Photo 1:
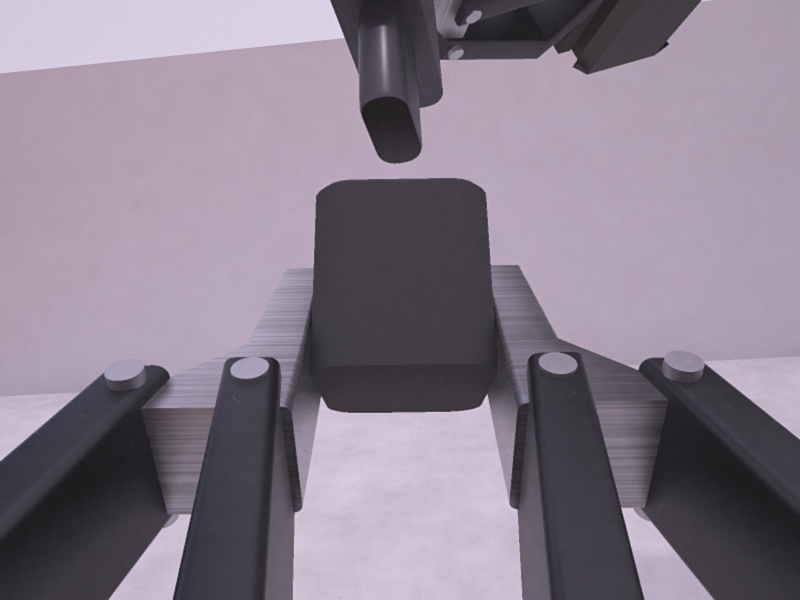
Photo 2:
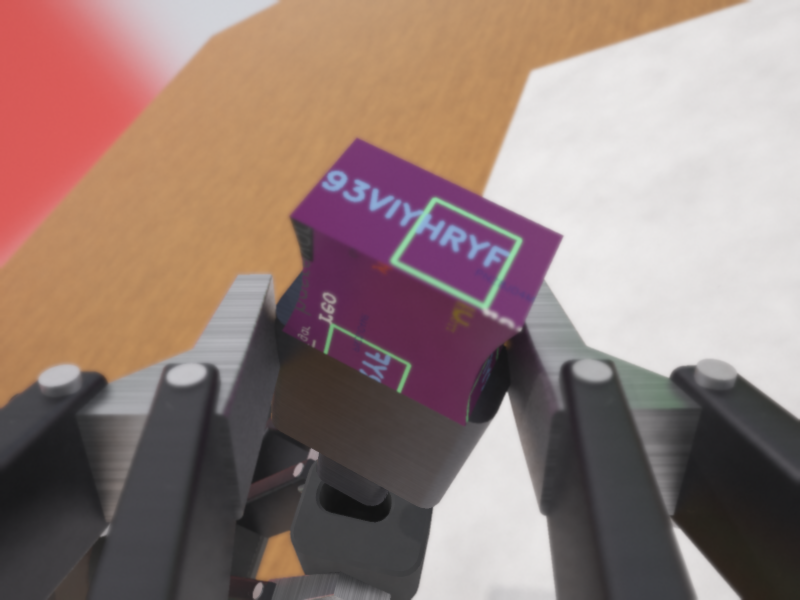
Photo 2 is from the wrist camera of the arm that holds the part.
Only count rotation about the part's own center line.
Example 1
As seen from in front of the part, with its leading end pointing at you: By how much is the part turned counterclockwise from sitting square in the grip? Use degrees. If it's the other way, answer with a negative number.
27.0

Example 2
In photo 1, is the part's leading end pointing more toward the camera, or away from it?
Toward
